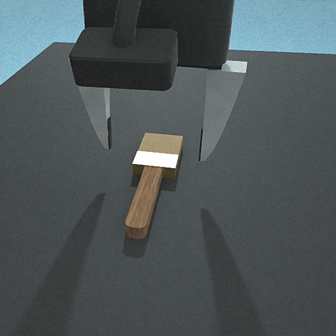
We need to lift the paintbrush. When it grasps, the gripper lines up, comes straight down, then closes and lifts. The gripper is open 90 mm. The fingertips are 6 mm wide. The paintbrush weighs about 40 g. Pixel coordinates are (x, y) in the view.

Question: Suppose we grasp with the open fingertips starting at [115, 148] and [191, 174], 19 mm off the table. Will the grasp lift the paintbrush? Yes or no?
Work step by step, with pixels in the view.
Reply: Way in: clear.
Between the pads: nothing. They close 6 mm short of it.
Answer: No
